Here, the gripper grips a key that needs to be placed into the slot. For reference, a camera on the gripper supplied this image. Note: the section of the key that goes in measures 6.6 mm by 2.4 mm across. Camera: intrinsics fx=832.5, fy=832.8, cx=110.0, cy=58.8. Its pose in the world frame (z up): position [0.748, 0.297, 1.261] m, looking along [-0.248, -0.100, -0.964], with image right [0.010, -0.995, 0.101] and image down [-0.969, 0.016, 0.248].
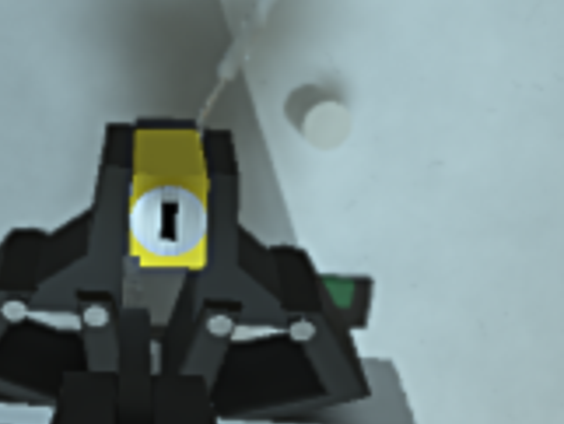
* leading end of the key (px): [131, 261]
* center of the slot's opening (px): [169, 221]
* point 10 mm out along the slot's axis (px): [170, 249]
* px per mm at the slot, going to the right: 6.0
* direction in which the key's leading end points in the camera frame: [0.02, -0.28, 0.96]
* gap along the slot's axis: 0.017 m
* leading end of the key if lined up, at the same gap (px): [172, 269]
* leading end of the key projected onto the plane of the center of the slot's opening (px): [133, 213]
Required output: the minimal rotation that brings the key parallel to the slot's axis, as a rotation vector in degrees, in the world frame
[-1, 2, 0]
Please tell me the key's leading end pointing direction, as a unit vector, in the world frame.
[0.04, -0.12, -0.99]
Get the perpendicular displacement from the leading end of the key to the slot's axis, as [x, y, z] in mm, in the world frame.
[-1.2, -5.9, 0.8]
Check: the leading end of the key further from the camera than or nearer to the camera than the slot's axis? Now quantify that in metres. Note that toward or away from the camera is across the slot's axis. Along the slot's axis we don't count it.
0.001 m nearer
